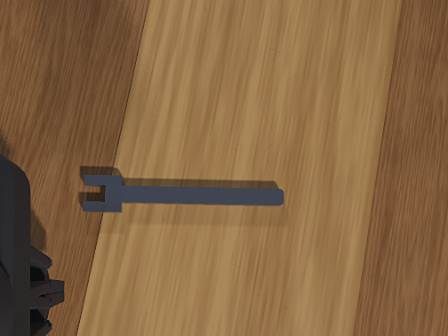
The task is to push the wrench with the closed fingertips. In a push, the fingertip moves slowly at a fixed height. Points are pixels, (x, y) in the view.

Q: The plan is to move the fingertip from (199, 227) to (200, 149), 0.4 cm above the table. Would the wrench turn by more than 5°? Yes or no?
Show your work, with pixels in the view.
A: In the view, it goes mostly up.
The center of mass is at (174, 195).
The push's line passes right of the center of mass.
Pushing up, right of the center of mass, turns it counterclockwise.
Answer: Yes
